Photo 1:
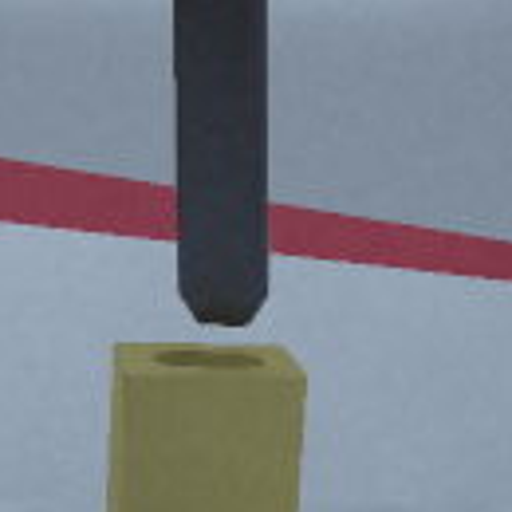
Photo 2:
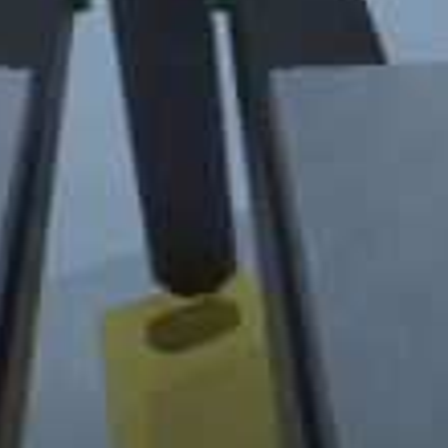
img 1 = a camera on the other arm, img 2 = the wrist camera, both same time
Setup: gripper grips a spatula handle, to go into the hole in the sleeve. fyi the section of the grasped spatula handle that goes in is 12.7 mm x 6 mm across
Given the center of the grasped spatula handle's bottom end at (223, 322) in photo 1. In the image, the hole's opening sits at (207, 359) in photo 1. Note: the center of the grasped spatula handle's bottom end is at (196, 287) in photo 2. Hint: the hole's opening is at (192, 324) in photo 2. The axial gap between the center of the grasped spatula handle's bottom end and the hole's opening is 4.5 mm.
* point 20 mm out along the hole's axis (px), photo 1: (215, 213)
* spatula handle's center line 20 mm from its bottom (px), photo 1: (221, 177)
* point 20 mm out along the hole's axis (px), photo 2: (188, 229)
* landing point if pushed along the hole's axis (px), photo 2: (197, 307)
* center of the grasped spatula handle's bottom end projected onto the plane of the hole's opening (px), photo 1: (221, 354)
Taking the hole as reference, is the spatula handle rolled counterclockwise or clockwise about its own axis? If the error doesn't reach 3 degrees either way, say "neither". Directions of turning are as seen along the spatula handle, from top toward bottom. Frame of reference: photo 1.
clockwise
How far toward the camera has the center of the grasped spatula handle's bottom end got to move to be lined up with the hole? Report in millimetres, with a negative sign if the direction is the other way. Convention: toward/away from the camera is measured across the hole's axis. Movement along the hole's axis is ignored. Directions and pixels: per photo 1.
3.2
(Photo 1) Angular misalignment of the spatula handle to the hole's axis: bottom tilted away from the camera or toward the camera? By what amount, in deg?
1 degree away
